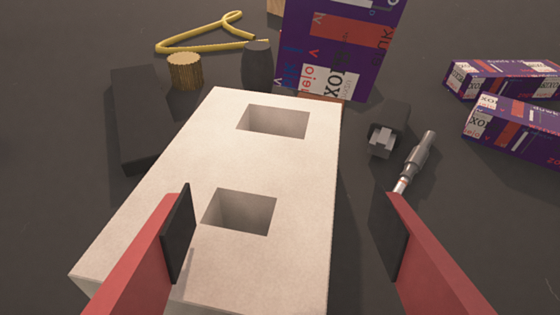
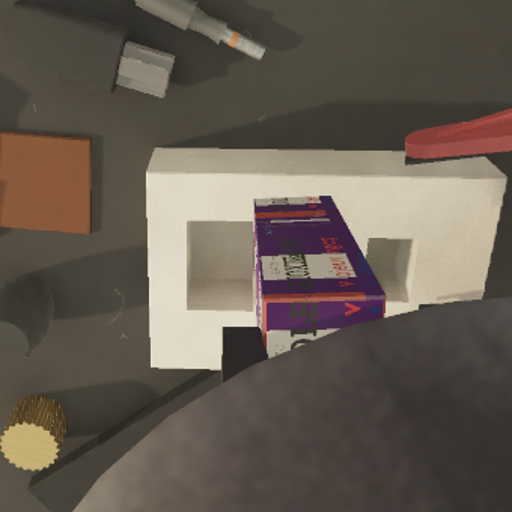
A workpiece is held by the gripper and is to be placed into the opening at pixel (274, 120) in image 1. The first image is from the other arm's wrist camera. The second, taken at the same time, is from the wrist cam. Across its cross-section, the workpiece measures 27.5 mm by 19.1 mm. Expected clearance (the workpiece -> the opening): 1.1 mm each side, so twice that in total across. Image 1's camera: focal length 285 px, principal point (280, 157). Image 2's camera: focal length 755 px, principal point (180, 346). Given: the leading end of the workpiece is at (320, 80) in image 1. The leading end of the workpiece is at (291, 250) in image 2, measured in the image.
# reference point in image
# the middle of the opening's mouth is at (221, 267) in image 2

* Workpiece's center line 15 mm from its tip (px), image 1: (333, 31)
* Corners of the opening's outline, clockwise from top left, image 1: (248, 103), (310, 112), (304, 139), (234, 129)
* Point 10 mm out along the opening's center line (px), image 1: (275, 100)
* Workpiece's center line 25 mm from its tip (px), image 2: (298, 279)
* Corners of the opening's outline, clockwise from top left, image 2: (186, 220), (258, 221), (253, 311), (186, 309)
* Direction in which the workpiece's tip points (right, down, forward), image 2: [0.07, -0.39, 0.92]
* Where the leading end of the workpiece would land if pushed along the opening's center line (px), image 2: (284, 211)
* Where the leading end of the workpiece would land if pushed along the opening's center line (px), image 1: (310, 152)
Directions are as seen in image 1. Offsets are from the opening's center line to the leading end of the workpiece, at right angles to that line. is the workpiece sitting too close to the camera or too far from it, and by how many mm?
too close to the camera, 20.3 mm
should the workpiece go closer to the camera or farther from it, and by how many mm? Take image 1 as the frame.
farther from the camera, 20.3 mm
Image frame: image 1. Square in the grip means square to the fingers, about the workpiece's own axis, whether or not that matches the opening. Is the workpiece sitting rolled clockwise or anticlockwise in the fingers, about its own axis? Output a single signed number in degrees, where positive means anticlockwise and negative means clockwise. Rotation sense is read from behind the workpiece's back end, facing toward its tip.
3
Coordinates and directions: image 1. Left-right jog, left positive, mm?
15.8 mm
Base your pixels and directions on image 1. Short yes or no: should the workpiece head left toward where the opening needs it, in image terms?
Yes
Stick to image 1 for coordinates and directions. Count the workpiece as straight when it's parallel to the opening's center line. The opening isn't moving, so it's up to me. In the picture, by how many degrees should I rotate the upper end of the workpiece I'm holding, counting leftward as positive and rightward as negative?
6°
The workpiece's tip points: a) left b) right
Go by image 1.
a
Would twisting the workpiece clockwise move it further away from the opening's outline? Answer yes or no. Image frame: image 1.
No
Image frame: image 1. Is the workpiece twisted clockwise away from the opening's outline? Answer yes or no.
No
